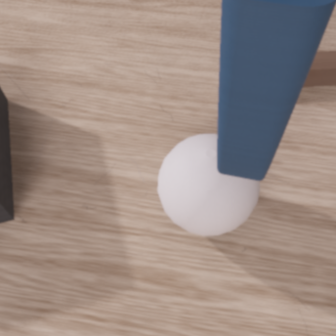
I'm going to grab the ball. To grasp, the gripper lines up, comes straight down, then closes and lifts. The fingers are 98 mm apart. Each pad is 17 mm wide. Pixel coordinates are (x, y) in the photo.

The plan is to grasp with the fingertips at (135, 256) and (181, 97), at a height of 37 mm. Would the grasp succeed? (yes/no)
no
